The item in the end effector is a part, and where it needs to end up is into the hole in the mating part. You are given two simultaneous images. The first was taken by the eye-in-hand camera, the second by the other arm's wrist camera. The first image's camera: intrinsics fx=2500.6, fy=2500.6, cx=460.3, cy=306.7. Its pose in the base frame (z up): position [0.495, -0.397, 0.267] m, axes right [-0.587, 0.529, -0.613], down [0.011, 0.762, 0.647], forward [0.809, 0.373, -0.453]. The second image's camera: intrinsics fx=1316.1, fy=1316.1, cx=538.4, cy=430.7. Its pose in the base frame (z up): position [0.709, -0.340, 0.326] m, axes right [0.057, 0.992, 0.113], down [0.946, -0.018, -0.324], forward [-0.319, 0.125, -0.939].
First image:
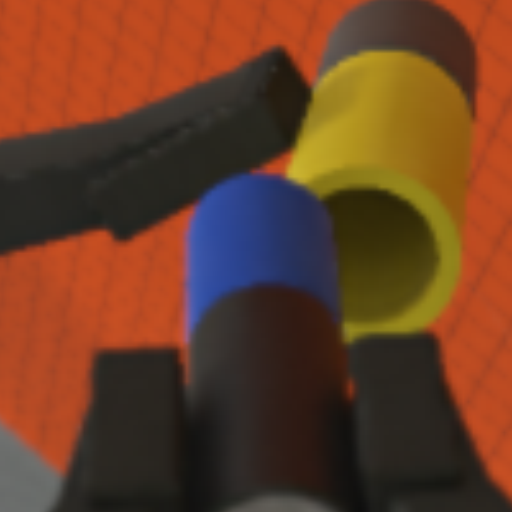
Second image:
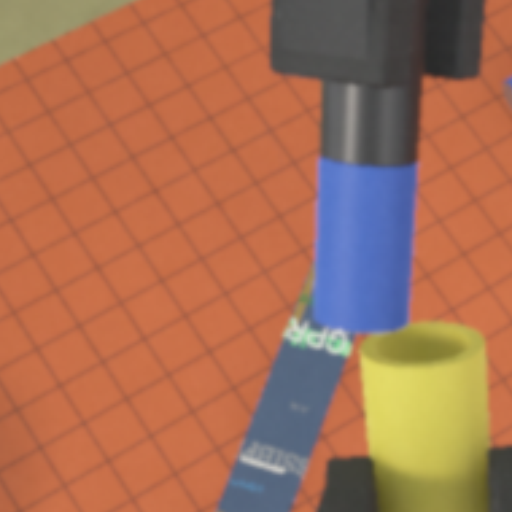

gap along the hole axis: 4.8 mm
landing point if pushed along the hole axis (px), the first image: [267, 212]
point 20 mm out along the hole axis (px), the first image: [343, 367]
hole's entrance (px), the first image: [364, 256]
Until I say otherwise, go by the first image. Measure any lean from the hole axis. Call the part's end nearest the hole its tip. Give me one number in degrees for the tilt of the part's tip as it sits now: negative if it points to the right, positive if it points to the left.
+8°
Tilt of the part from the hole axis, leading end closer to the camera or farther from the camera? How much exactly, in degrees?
closer, 2 degrees
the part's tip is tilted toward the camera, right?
yes
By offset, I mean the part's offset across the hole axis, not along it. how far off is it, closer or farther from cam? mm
closer, 1.6 mm
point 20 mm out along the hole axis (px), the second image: [411, 173]
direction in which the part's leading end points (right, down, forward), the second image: [-0.09, 0.93, 0.35]
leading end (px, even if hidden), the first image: [260, 236]
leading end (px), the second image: [361, 321]
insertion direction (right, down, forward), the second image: [0.03, 0.90, 0.43]
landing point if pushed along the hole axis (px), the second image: [364, 362]
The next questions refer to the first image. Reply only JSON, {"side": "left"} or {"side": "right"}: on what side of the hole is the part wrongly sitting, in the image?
{"side": "left"}
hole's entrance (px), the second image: [422, 344]
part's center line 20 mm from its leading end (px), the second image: [369, 139]
